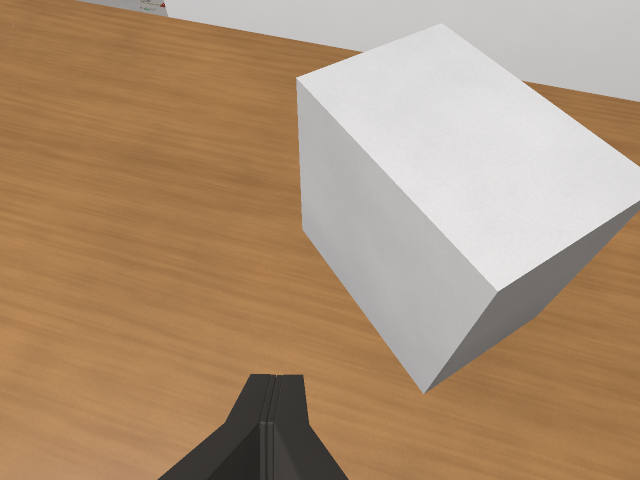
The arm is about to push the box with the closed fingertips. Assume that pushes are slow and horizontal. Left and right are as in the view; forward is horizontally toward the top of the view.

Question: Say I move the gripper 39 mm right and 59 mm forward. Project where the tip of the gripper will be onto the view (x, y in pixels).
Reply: (407, 221)

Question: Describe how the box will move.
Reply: It slides along with almost no turn.

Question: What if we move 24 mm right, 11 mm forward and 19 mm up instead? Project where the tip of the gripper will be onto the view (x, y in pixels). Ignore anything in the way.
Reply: (381, 338)

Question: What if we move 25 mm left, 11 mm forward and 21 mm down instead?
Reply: (200, 389)

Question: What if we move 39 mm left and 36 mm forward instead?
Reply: (149, 283)

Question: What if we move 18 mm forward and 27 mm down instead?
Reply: (284, 373)

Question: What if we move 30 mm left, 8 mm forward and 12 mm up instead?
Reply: (145, 361)

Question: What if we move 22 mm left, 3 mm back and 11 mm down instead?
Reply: (195, 432)
